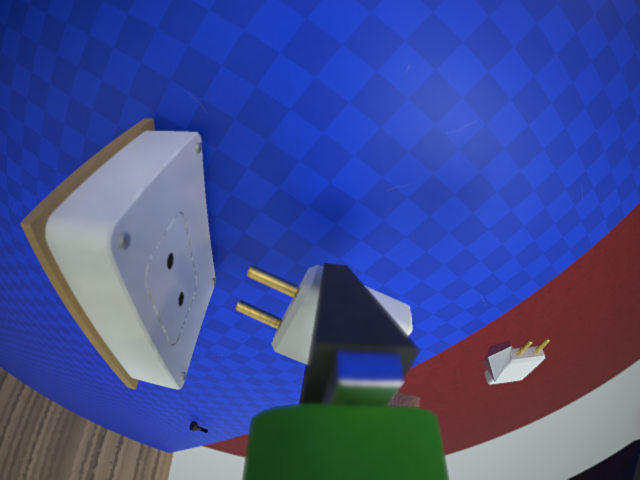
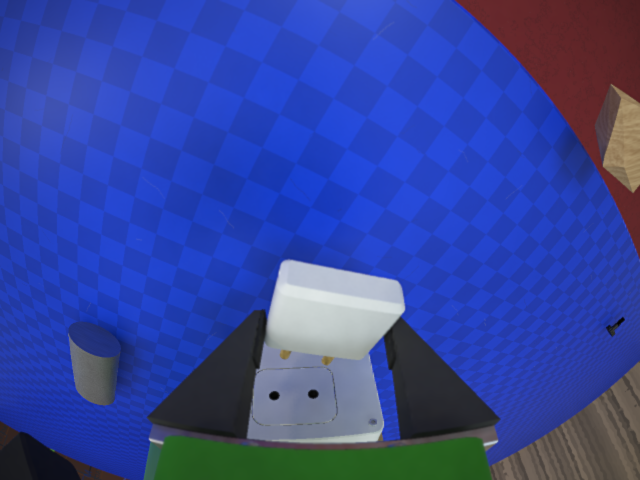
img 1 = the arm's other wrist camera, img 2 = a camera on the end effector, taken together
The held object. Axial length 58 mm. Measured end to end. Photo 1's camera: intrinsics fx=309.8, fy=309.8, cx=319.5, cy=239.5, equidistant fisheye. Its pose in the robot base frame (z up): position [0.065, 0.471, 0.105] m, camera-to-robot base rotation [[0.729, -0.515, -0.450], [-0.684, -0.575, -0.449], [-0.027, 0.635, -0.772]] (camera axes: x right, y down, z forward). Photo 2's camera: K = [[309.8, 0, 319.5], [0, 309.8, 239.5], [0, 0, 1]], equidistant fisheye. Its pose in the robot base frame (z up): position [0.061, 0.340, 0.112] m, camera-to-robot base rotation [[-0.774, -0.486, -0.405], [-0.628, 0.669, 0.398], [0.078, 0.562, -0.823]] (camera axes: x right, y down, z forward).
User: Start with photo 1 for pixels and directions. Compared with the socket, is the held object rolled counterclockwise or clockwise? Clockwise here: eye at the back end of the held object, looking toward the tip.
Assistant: Clockwise

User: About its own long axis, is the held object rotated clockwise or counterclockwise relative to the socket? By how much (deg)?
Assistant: 5° clockwise

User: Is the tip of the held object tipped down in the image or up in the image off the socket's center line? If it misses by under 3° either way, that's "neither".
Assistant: Up

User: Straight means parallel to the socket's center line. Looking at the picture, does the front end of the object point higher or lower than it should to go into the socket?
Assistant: higher

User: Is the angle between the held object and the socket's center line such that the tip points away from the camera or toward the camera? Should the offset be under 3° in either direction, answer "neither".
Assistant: Toward

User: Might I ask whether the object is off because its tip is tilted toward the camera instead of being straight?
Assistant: Yes

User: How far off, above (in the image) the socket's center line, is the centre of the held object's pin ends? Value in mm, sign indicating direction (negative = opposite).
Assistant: 1.1

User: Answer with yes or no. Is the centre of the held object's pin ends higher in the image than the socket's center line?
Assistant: Yes

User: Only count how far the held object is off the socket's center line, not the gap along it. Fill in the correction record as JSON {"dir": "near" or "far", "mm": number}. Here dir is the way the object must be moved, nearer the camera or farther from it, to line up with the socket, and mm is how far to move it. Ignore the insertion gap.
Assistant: {"dir": "near", "mm": 9.9}

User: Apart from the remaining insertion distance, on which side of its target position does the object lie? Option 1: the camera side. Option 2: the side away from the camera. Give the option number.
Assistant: 2
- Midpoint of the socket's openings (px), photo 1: [175, 281]
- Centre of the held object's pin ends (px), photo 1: [242, 288]
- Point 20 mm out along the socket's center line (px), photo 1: [231, 290]
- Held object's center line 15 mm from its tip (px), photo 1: [280, 305]
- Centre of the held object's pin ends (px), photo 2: [305, 358]
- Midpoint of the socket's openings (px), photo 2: [293, 395]
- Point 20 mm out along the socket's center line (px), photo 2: [290, 374]
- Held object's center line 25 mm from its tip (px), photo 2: [319, 333]
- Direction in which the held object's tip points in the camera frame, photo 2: [-0.25, 0.69, 0.68]
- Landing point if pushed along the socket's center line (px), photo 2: [307, 382]
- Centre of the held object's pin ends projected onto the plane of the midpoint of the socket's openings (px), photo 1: [186, 279]
